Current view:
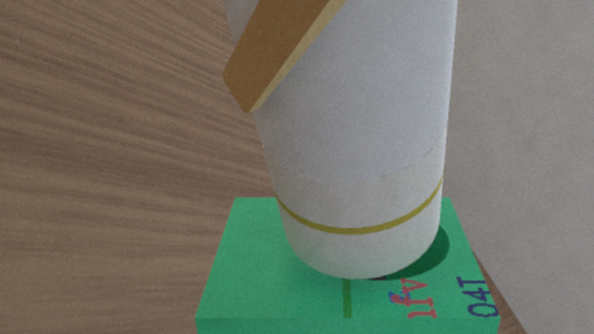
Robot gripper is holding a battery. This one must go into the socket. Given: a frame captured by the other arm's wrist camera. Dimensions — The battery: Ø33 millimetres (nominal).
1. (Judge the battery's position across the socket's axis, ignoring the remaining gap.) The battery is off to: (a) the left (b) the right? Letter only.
a

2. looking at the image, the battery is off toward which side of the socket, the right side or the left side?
the left side

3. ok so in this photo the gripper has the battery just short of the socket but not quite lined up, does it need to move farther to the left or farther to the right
farther to the right

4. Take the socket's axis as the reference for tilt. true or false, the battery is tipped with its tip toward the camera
false

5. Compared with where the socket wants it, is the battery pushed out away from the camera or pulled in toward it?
Pulled in

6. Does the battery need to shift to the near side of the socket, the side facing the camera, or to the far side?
far

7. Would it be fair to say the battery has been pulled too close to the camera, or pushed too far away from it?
pulled

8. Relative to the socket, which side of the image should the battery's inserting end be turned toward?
Left

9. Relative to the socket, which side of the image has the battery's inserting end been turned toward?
Right
